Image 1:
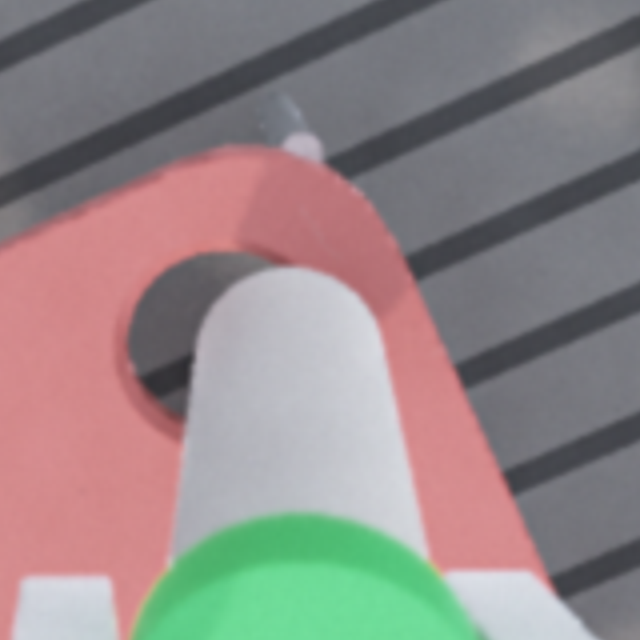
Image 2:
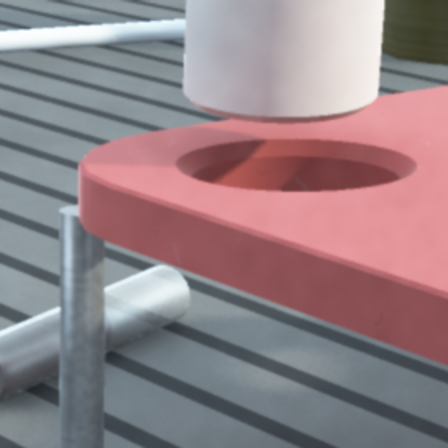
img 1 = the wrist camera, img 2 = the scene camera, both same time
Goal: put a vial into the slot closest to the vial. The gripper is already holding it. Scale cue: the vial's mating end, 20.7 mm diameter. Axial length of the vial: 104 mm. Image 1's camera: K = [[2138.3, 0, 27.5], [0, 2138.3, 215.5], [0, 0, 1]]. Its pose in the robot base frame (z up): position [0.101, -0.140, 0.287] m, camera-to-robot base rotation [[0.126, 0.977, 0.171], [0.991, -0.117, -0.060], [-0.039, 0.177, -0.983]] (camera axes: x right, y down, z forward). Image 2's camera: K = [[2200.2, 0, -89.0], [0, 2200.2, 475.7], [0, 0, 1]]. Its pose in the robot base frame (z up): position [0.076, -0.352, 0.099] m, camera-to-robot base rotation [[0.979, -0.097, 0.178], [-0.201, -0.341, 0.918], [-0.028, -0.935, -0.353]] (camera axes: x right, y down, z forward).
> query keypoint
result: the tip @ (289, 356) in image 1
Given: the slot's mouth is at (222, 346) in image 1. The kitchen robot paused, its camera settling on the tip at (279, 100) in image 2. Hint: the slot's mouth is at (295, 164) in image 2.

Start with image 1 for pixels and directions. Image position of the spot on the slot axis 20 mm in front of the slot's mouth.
(232, 390)

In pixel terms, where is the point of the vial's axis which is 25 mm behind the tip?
(291, 416)

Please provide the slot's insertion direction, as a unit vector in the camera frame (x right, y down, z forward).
[0.04, -0.18, 0.98]

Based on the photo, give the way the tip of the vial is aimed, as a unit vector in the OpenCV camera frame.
[0.11, -0.18, 0.98]

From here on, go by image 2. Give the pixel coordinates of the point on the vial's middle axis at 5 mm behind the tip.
(281, 54)

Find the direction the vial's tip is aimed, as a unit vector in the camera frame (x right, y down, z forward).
[0.02, 0.91, 0.42]

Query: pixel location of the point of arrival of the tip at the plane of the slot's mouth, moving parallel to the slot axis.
(277, 149)

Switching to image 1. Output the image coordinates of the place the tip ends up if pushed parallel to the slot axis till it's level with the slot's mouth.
(285, 345)

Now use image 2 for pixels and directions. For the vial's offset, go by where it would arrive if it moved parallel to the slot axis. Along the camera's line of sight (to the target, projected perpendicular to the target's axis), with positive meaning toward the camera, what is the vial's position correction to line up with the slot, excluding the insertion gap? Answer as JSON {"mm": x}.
{"mm": 6.9}

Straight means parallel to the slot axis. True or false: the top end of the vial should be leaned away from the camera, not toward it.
True

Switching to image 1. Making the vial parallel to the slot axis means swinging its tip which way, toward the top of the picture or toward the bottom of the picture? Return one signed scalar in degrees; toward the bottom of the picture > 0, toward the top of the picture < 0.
0.2
